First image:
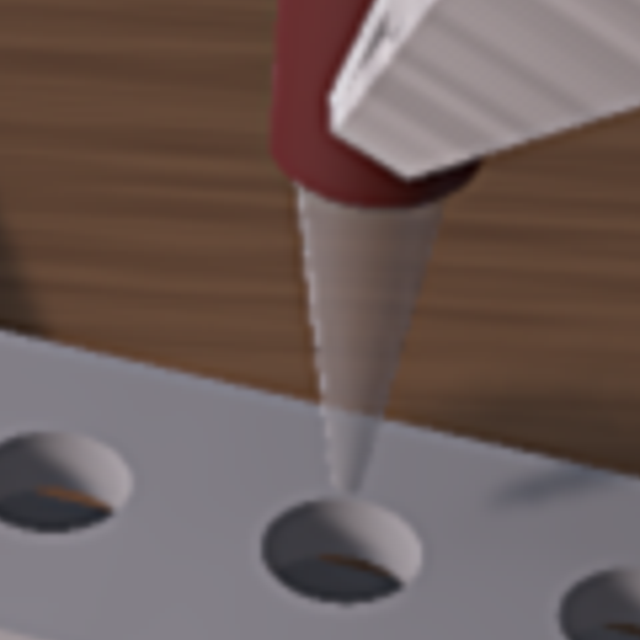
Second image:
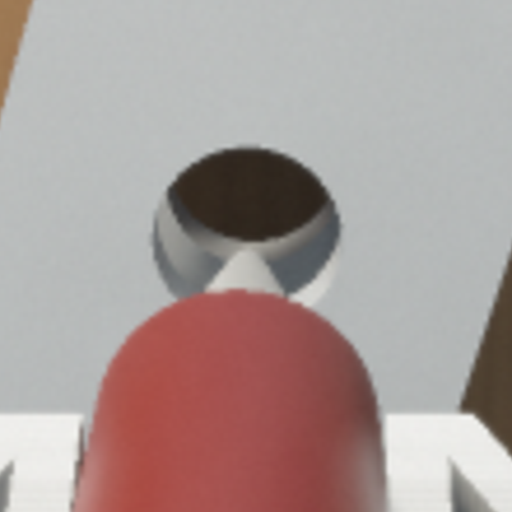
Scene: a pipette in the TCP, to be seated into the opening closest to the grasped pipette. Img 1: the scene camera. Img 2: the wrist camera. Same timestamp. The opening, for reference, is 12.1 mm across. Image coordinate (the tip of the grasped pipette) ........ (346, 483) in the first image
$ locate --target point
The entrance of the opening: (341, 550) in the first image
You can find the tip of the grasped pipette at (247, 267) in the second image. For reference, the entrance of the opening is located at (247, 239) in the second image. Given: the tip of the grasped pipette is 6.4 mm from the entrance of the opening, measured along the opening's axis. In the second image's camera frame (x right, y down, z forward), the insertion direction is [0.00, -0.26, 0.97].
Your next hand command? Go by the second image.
It's lined up and straight, so push it straight in.
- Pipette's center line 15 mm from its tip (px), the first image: (361, 319)
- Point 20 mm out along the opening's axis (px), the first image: (359, 336)
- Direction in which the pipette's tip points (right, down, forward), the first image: [-0.06, 0.73, 0.68]
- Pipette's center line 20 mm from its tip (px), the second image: (240, 368)
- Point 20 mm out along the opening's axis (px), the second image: (239, 332)
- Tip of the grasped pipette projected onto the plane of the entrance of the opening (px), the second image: (249, 239)
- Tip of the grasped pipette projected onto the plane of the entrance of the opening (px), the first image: (341, 549)
